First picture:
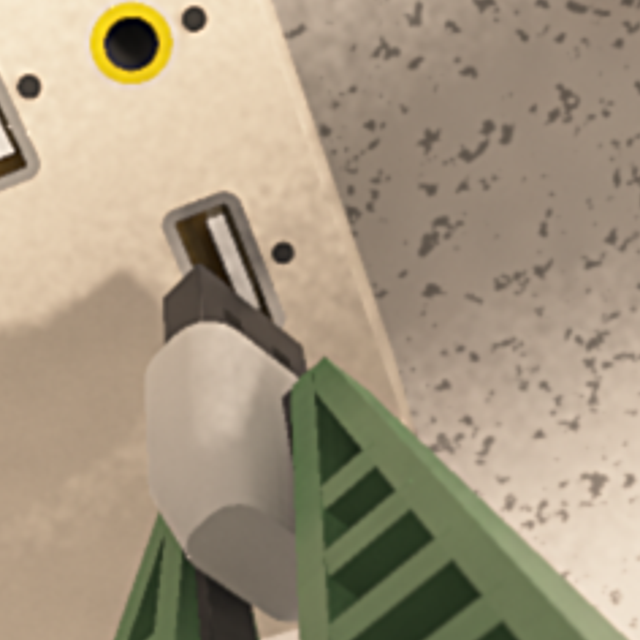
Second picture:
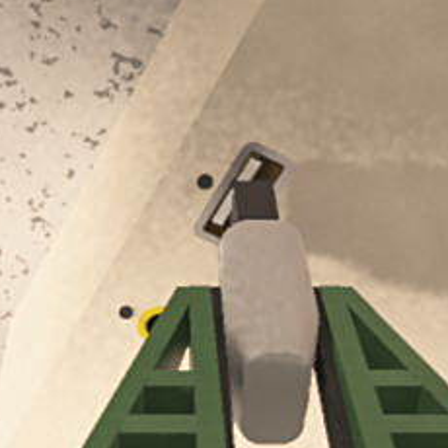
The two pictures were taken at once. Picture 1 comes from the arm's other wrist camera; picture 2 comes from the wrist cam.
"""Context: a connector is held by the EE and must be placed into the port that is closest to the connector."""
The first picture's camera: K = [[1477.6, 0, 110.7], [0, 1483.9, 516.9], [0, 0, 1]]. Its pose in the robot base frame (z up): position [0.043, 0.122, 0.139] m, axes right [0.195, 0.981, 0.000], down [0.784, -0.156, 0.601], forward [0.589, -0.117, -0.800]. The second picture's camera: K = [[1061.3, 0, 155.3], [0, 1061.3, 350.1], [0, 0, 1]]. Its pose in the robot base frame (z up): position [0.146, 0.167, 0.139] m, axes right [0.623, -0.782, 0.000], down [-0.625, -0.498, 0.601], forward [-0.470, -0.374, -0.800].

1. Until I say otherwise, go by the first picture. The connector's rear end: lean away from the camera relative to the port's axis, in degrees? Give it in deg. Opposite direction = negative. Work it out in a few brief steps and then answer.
If it were straight, the connector would be seen about 30° from end-on
It's seen about 30° from end-on
Its rear end leans 30 - 30 = 0°
=> 0
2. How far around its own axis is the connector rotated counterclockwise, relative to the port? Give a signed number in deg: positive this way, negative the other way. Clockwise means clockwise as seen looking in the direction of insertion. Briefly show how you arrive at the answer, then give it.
Across its tip, its midline runs from [214, 340] to [251, 303]
Matched to the port, that would run from [207, 331] to [259, 313]
So it's rolled about 27° counterclockwise
=> 27
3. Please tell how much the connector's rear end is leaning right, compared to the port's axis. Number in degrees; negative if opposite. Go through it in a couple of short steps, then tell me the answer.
Tip at [233, 322]
30 mm back along its center line: [263, 548]
If it were straight, that would be at [263, 548]
The difference has a component of 0.0 px left
At about 15.22 px/mm, that's 0.0 / 15.22 = 0.0 mm
Its rear end leans asin(0.0 / 30) = 0° that way
=> 0
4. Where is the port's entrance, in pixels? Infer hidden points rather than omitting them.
[224, 273]
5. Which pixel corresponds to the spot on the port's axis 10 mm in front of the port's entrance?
[232, 331]
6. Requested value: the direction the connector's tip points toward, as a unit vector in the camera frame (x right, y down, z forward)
[0.00, -0.60, 0.80]
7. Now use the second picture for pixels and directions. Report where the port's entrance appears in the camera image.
[242, 198]
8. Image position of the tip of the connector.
[250, 225]
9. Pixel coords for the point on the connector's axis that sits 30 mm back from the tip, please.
[272, 388]
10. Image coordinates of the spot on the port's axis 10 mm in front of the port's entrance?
[248, 241]
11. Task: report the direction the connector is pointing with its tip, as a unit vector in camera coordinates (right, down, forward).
[0.00, -0.60, 0.80]
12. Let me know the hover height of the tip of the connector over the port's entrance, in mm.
7.4 mm
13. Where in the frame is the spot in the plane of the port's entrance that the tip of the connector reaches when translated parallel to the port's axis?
[245, 194]
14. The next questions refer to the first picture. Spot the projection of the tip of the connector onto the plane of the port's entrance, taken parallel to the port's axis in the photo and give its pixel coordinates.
[227, 279]
